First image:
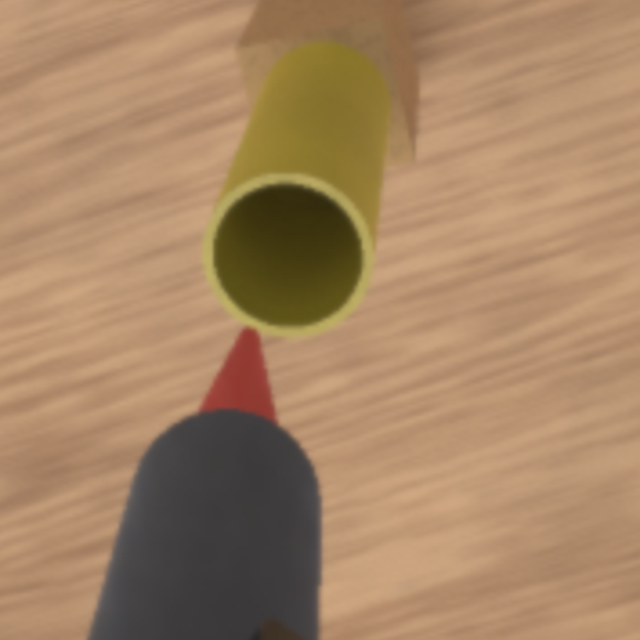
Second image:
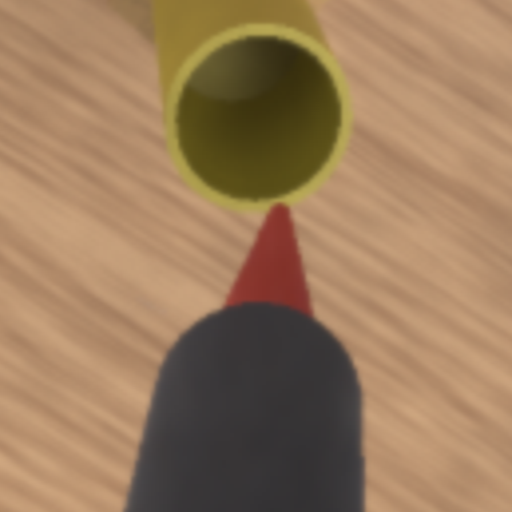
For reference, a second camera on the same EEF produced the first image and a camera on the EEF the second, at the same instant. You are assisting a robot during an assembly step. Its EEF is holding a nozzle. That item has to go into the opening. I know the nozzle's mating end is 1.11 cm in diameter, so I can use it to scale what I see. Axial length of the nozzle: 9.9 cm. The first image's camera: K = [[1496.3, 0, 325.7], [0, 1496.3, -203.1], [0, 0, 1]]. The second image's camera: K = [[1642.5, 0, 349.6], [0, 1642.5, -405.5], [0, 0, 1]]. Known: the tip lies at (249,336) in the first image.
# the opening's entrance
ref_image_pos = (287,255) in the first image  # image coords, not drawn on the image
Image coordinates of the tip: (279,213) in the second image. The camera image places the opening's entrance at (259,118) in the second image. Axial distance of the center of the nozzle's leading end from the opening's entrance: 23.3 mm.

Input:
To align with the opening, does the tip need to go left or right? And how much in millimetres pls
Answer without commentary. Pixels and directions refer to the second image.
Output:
0.6 mm right
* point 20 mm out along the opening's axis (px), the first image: (268,332)
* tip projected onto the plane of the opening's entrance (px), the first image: (274,246)
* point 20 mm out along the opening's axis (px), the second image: (276,181)

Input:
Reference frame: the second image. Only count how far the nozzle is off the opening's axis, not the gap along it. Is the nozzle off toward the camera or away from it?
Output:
away

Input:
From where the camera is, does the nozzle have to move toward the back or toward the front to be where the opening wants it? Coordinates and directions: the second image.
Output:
front
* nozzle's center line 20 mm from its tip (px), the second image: (269,301)

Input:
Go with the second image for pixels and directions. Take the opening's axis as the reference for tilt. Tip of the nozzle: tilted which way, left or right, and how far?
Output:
8° to the right

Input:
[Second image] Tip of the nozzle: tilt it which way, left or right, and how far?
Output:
8° to the left
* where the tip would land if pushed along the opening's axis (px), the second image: (258,136)
